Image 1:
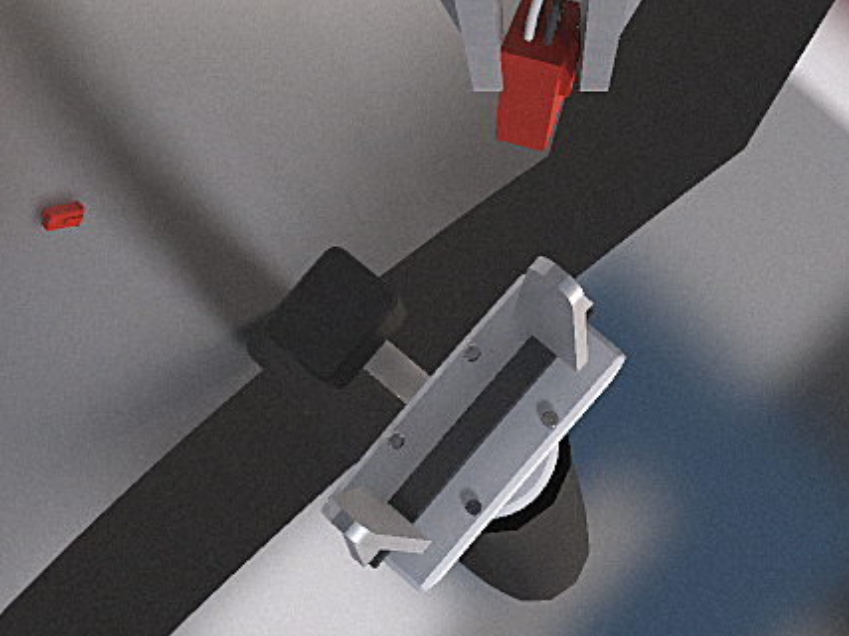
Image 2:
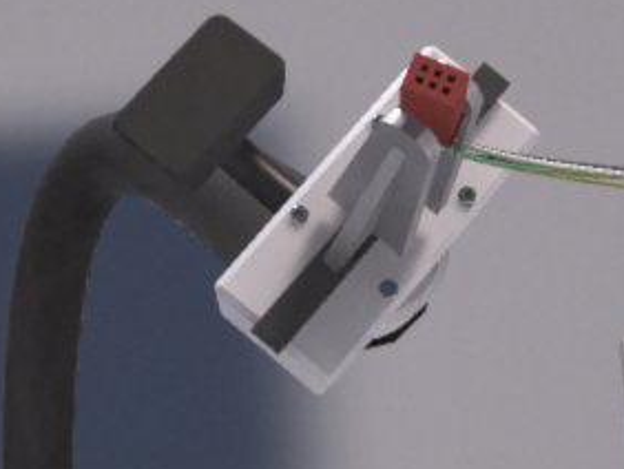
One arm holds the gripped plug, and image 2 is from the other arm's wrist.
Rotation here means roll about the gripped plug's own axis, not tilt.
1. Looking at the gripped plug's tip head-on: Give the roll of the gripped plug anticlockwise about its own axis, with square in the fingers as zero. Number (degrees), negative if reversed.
+15
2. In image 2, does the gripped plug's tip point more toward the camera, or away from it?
toward
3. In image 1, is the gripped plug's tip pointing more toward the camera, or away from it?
away
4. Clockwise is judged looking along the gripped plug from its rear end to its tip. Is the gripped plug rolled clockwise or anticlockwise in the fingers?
clockwise
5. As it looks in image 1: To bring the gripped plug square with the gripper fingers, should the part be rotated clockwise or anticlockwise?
anticlockwise
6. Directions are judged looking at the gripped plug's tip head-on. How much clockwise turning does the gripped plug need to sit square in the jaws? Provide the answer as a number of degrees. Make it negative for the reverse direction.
+15
